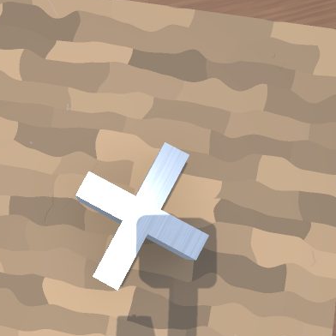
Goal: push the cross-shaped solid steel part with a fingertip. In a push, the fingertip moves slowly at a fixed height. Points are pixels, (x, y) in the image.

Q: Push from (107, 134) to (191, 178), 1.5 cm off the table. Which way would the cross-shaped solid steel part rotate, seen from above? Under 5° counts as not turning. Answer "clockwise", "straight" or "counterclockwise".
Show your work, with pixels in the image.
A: In the image, it goes mostly right.
The center of mass is at (139, 217).
The push's line passes above the center of mass.
Pushing right, above the center of mass, turns it clockwise.
Answer: clockwise
